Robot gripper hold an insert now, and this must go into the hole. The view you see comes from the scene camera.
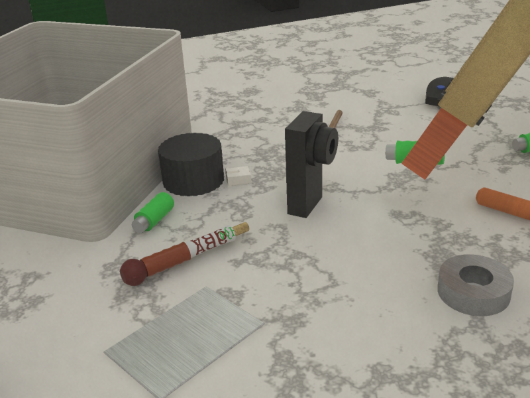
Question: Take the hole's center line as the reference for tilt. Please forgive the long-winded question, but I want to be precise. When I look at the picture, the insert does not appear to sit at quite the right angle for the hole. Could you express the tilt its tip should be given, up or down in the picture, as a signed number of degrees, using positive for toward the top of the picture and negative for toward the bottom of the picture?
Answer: +8°
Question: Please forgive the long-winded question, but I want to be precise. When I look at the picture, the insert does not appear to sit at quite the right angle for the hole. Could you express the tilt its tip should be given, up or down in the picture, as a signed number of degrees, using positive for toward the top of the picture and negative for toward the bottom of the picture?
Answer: +8°
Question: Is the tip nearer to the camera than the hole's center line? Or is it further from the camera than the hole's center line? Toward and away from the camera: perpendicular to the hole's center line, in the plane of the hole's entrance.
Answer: further
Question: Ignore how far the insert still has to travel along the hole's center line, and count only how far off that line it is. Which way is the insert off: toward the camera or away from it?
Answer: Away from the camera, 3.5 mm.
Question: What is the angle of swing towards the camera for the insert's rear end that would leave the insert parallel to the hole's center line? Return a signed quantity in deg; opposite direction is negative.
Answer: 3
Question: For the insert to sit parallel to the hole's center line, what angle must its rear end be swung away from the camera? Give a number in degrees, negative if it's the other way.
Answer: -3
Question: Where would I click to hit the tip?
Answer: (386, 151)
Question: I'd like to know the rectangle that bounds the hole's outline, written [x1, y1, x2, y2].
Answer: [329, 138, 335, 154]
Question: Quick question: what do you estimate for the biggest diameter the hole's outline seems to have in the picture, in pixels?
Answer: 16 px
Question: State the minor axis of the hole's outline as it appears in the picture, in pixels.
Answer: 5 px
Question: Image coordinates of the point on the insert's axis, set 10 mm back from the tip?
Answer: (405, 152)
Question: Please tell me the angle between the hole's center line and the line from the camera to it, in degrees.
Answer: 72°
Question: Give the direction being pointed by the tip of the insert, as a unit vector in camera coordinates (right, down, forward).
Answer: [-0.93, -0.04, 0.36]
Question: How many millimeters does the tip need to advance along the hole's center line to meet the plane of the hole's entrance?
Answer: 29.0 mm
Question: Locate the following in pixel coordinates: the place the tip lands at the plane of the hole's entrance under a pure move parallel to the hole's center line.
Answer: (334, 143)
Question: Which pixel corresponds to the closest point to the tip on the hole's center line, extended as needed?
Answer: (384, 155)
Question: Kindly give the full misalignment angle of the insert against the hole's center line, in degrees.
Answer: 9°
